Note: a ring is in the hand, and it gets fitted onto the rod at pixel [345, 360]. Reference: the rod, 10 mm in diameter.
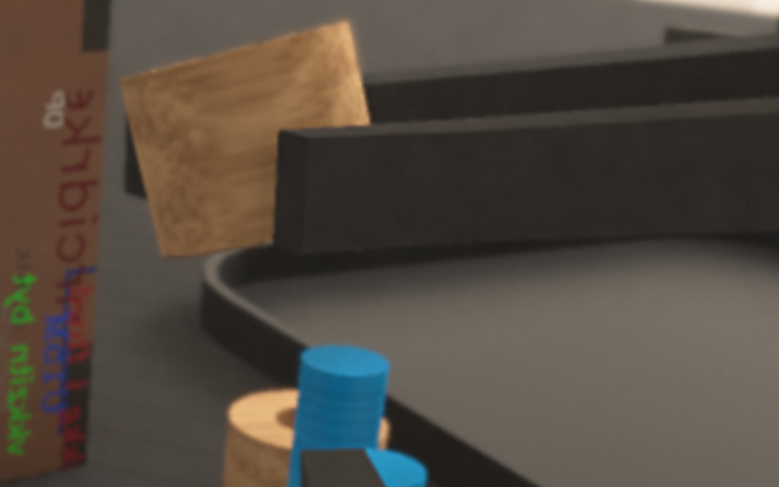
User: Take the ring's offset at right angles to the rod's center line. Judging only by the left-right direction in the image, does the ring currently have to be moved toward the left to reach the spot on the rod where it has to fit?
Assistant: No

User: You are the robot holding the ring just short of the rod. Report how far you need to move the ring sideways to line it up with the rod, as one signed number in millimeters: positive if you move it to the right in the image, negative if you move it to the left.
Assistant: +9.5 mm

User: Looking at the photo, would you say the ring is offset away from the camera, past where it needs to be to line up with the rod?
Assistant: No

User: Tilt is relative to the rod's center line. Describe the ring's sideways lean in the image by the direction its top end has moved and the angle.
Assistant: Left, 18.9°

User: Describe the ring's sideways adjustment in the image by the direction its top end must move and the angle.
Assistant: Right, 18.9°

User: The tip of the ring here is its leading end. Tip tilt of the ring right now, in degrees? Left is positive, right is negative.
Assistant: -18.9°

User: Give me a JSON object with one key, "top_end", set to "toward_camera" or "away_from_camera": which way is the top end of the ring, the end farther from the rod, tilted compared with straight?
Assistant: {"top_end": "away_from_camera"}
